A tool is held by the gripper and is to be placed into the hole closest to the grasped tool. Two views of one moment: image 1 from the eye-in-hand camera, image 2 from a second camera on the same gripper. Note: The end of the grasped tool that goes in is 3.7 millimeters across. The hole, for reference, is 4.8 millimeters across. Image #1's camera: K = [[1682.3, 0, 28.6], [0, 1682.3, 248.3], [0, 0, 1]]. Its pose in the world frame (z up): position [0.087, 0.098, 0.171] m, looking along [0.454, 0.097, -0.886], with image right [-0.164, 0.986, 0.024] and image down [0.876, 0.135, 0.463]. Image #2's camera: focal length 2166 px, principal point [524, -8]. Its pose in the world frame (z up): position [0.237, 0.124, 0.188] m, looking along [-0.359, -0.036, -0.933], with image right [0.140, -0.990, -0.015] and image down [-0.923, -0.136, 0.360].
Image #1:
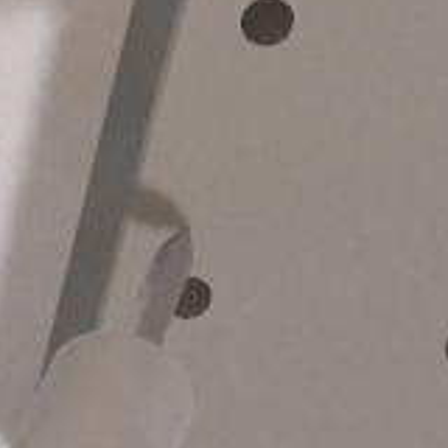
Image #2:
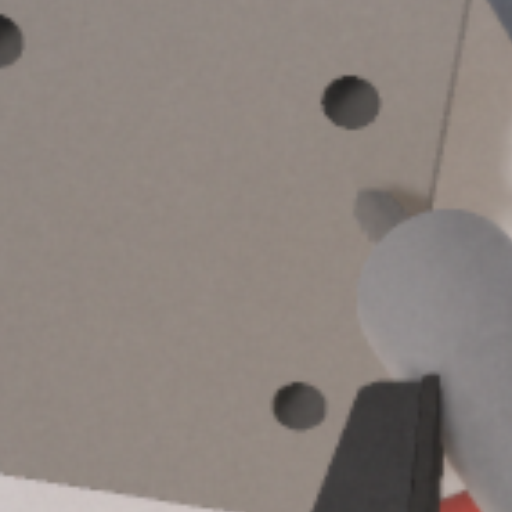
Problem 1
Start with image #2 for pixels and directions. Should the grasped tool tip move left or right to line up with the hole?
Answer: Left
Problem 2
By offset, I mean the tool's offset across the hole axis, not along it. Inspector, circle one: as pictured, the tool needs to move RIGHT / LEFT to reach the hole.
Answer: Left
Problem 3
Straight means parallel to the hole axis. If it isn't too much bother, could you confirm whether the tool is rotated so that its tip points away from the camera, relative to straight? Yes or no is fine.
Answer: Yes
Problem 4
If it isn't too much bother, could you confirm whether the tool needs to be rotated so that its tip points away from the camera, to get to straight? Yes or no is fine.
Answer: No
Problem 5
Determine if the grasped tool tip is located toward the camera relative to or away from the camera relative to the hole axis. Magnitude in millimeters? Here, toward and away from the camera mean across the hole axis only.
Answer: Away, 7.7 mm
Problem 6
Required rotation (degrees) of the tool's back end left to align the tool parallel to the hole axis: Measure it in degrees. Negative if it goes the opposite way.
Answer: +16
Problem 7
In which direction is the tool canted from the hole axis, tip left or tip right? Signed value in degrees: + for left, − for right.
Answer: +16
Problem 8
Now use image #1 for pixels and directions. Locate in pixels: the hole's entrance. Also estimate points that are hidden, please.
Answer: [187, 297]
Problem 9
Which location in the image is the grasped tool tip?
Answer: [187, 226]
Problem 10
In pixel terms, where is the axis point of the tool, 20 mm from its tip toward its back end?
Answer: [135, 353]
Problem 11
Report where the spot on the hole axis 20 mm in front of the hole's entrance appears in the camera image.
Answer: [211, 408]
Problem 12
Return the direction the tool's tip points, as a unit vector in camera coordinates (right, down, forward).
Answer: [0.30, -0.56, 0.77]
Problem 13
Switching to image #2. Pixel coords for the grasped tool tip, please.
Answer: [360, 191]
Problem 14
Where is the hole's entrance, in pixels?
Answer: [351, 102]
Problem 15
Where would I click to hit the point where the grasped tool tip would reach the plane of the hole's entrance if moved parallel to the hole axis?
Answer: [360, 190]
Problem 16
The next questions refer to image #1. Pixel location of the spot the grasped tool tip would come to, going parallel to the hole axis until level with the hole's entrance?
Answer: [187, 225]
